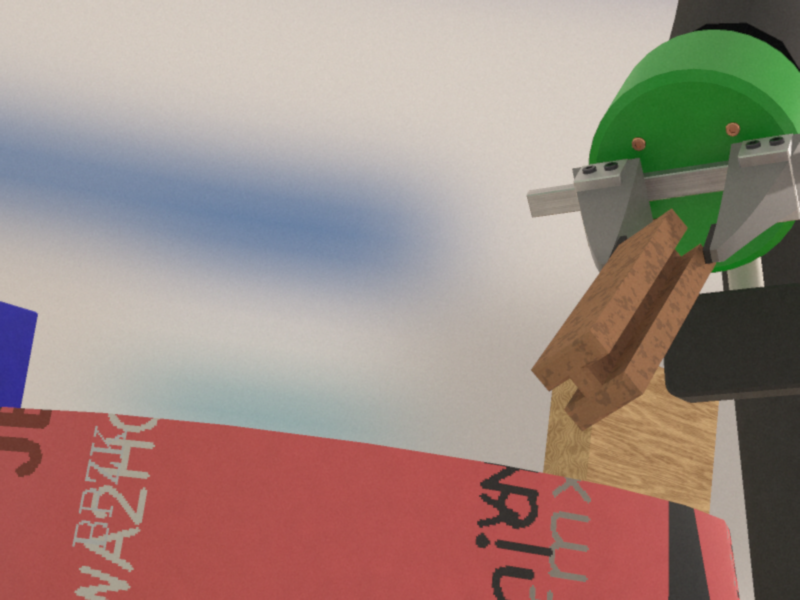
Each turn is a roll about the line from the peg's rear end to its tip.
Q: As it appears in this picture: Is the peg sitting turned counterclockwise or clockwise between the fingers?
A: Counterclockwise
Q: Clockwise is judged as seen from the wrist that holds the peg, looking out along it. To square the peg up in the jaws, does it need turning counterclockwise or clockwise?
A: Counterclockwise
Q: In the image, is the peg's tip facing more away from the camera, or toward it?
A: Toward
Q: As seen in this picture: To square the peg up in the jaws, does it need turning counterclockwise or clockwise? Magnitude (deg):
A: 28° clockwise
